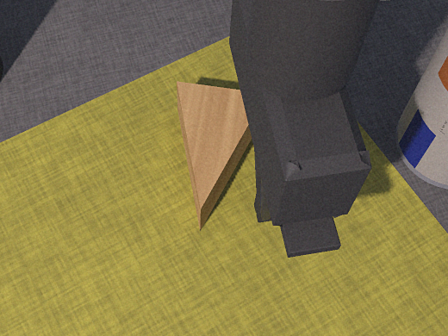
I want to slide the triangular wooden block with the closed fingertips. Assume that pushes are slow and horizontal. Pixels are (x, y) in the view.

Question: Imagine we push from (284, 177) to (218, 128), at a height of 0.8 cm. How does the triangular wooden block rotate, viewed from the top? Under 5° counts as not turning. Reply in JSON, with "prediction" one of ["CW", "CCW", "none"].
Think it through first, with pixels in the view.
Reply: In the view, it goes mostly left.
The center of mass is at (213, 139). Projected to the push's height, it's at (213, 146).
The push's line passes above the center of mass.
Pushing left, above the center of mass, turns it counterclockwise.
Answer: {"prediction": "CCW"}
